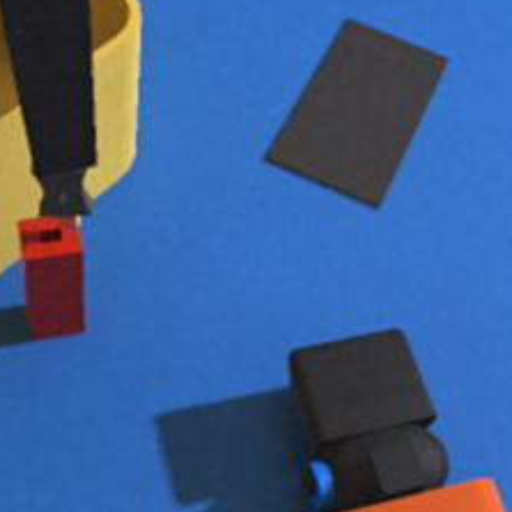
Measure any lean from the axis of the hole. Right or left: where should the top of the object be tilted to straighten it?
right
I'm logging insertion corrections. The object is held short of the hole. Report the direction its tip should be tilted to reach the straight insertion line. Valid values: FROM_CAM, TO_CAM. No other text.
FROM_CAM
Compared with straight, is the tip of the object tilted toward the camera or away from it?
The tip is tilted 8° toward the camera.
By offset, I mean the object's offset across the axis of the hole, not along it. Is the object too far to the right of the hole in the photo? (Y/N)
Y
